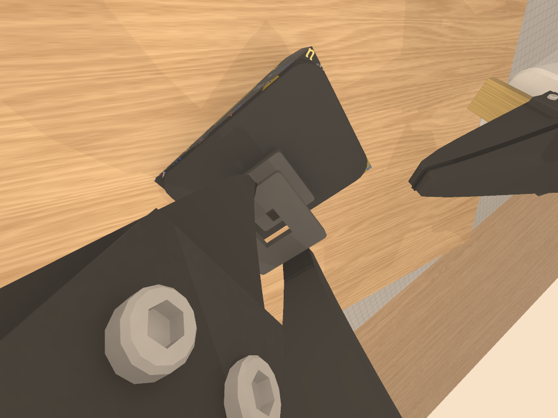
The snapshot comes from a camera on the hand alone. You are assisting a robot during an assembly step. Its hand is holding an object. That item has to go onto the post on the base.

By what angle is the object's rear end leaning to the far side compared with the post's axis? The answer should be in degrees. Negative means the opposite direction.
-10
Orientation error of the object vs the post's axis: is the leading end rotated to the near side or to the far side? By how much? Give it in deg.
10° to the far side
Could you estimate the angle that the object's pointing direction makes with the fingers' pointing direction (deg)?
0
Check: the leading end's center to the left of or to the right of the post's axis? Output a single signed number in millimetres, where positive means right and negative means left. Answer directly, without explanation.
-3.7
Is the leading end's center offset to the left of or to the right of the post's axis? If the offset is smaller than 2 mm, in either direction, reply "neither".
left
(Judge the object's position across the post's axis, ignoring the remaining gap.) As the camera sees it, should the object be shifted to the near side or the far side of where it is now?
the far side
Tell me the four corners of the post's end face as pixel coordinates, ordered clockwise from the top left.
(268, 214), (276, 209), (282, 215), (274, 220)
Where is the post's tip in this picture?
(275, 215)
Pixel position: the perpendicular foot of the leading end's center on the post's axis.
(277, 226)
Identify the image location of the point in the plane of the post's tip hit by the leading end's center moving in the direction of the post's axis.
(268, 213)
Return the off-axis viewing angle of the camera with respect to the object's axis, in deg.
29
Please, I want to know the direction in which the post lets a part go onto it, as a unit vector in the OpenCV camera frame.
[-0.13, -0.55, 0.83]
